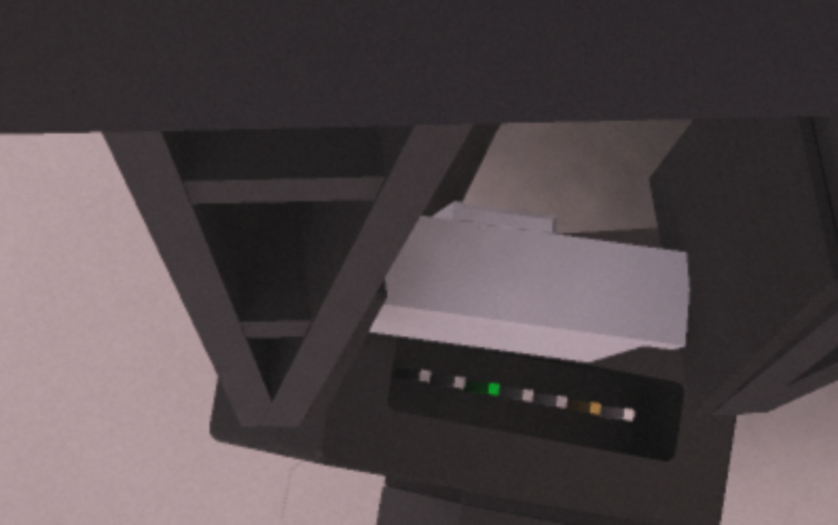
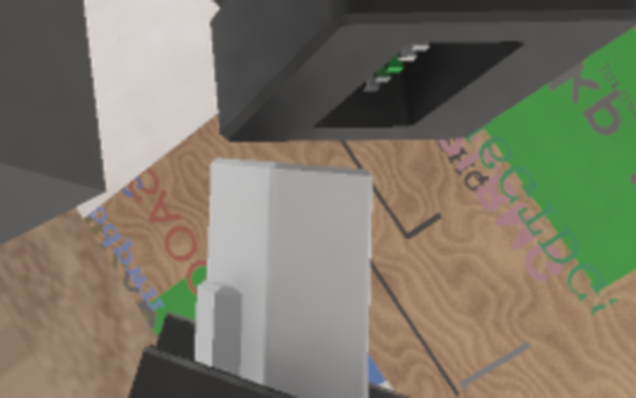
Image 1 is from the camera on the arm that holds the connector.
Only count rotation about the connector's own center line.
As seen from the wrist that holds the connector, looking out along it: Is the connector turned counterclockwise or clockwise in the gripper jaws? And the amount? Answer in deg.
9.4 degrees clockwise
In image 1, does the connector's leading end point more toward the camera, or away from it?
away
